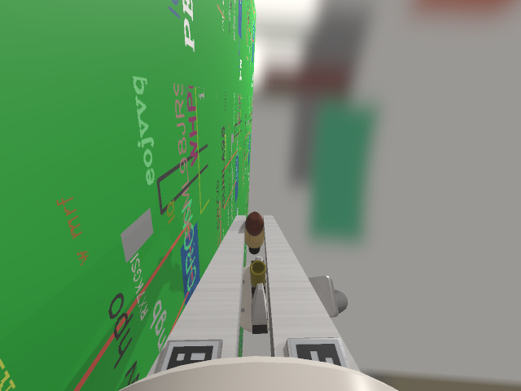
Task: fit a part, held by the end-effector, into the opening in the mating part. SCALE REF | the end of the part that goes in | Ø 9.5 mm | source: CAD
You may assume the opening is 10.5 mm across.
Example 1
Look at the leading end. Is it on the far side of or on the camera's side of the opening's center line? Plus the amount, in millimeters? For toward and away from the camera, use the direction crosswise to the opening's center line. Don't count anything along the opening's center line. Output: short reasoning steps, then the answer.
Leading end at (254,249), opening at (258,267)
Gap along the axis ≈ 15.7 mm
Pushed straight in, it lands at (254,258)
Its miss has a component of 8.7 px away from the camera
Scale that way ≈ 1.04 px/mm
Offset = 8.7 / 1.04 = 8.4 mm
Final answer: 8.4 mm to the far side
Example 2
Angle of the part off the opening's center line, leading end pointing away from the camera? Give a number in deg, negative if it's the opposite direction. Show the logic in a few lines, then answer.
Leading end at (254,249)
50 mm back along its center line: (254,224)
If it were straight, that would be at (253,208)
The difference has a component of 13.8 px towards the camera
At about 1.14 px/mm, that's 13.8 / 1.14 = 12.1 mm
Its rear end leans asin(12.1 / 50) = 14° that way, so its leading end points away from the camera
Final answer: +14
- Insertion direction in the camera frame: [0.00, 0.71, 0.70]
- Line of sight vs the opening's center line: 28 deg
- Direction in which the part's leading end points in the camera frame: [-0.02, 0.52, 0.85]
